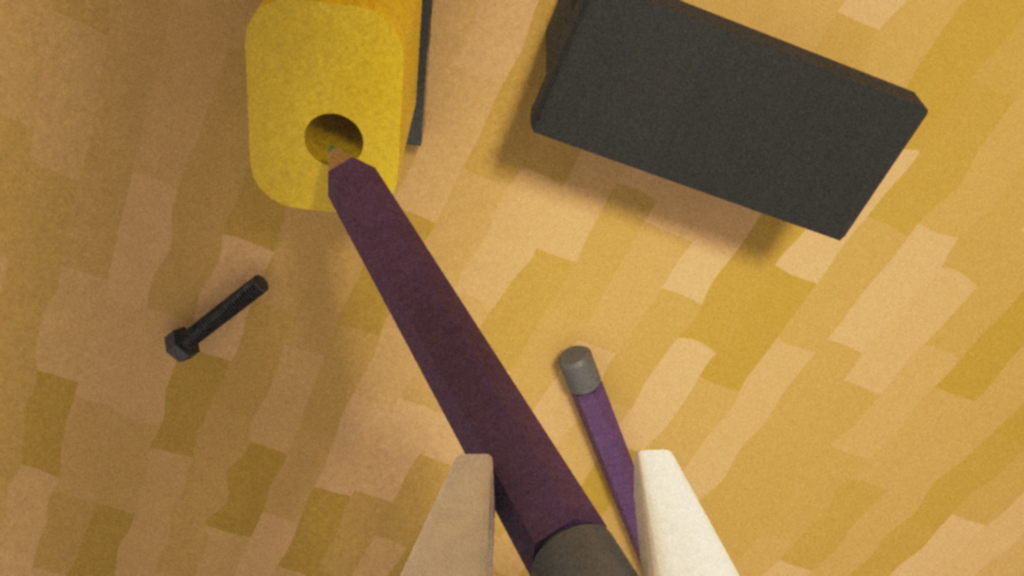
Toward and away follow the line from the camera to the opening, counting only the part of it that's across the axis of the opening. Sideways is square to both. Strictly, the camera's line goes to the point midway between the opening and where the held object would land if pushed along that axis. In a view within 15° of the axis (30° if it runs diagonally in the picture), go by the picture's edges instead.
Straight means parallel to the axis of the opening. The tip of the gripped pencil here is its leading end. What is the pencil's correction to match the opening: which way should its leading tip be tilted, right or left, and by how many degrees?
Right, 21 degrees

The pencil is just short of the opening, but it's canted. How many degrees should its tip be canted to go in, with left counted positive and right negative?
-21°

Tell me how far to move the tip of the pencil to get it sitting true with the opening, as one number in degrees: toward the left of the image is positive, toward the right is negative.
-21°

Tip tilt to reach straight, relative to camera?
10° toward the camera.

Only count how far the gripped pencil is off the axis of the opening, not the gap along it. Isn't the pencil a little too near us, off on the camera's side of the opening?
Yes

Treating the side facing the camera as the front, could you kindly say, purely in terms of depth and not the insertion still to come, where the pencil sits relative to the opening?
In front of it
